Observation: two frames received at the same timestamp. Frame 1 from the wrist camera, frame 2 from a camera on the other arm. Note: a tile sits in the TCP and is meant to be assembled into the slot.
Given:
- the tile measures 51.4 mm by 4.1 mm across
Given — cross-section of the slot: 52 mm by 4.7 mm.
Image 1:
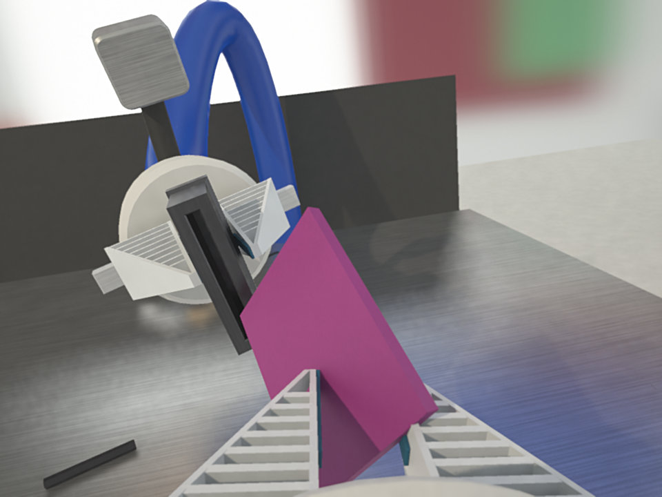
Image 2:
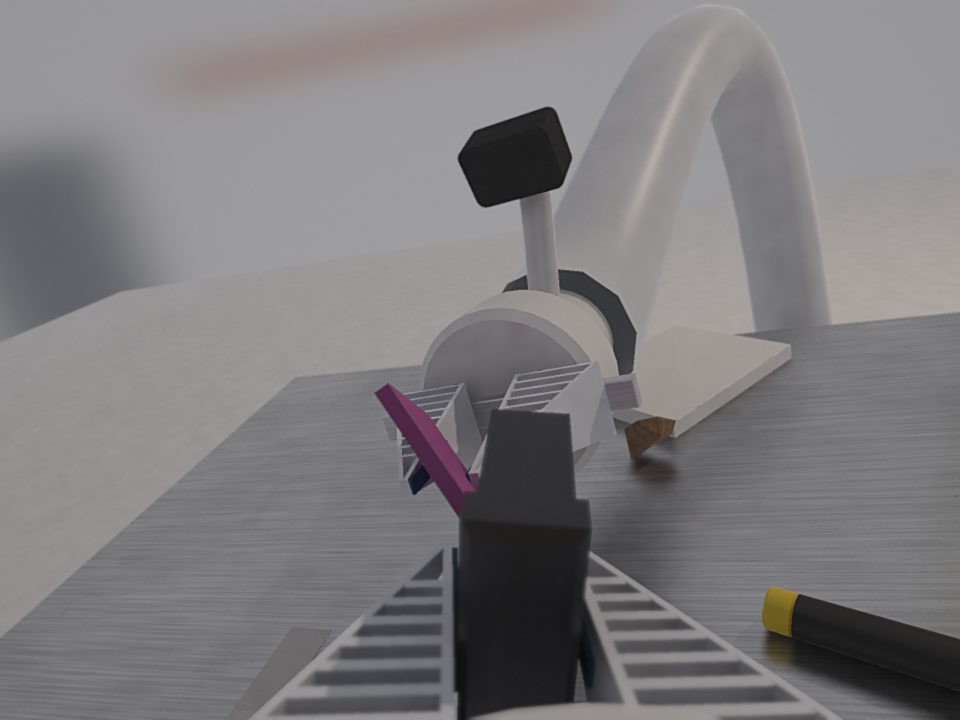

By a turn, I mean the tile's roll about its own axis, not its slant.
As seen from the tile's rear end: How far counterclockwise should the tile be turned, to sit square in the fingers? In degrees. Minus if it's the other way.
31
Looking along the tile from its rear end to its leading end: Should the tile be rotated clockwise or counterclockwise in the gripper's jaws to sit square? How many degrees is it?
31 degrees counterclockwise
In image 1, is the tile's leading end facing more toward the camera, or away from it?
Away
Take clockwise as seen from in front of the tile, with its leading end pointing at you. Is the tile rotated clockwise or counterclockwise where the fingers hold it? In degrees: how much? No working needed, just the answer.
31 degrees counterclockwise
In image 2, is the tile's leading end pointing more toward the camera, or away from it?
Toward
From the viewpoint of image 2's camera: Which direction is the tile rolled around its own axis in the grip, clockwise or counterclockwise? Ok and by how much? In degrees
31 degrees counterclockwise
